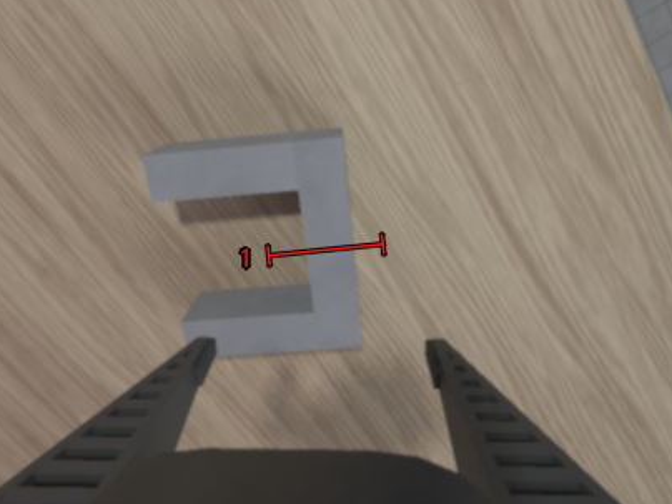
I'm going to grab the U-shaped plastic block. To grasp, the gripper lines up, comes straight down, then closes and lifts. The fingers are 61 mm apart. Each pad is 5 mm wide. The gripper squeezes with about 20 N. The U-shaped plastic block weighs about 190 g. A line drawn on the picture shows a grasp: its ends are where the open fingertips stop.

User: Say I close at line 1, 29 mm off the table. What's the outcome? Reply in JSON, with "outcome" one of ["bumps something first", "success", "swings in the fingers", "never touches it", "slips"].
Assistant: {"outcome": "success"}
